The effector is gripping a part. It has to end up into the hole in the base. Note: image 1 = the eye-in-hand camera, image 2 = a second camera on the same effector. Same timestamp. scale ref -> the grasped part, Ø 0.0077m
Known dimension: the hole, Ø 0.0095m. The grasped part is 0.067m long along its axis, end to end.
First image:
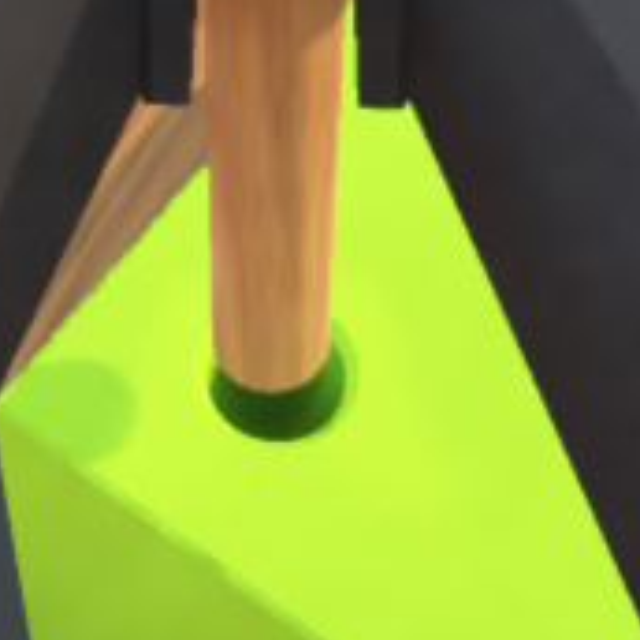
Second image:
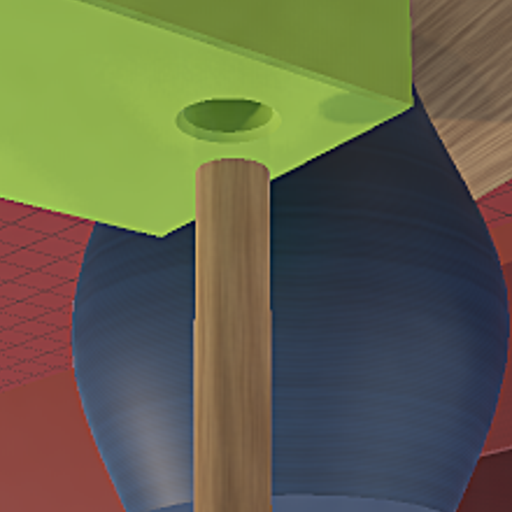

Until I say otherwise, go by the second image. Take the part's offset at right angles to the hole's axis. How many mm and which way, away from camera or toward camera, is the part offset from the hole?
1 mm toward the camera.
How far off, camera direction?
1 mm too close to the camera.
